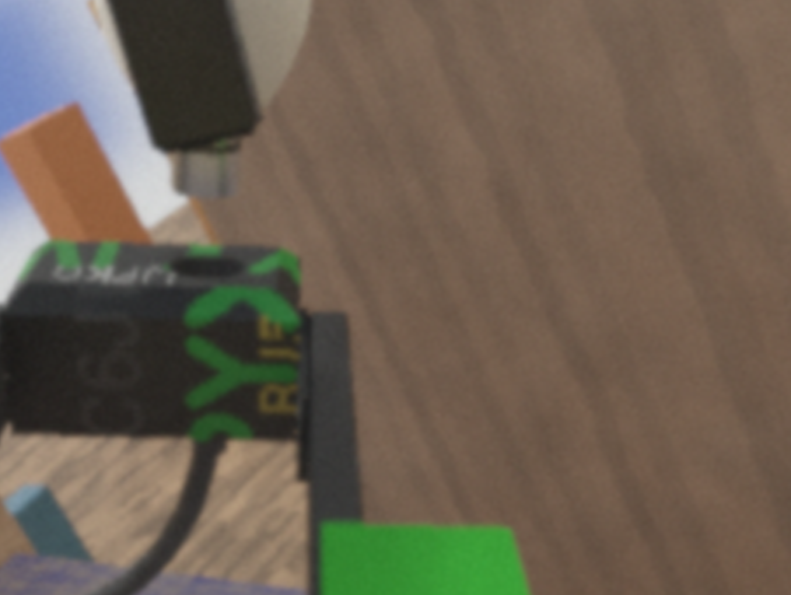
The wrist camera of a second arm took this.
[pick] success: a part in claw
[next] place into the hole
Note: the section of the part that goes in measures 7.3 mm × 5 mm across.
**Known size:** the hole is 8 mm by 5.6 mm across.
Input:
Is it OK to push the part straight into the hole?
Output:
Yes. It's lined up and straight, so guide it straight in.

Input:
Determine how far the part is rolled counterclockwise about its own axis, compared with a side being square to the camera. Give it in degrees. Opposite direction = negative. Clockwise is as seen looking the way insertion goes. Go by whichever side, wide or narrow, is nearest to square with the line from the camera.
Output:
-5

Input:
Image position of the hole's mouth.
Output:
(207, 265)

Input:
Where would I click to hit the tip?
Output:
(206, 189)

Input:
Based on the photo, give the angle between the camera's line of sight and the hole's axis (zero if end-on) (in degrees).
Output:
65°

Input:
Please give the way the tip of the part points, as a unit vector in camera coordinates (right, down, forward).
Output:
[-0.03, 0.89, 0.46]

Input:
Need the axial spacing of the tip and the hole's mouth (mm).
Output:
9 mm

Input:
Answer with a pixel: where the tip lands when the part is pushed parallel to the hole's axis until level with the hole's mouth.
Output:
(207, 265)

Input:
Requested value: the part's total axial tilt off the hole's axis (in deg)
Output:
0°
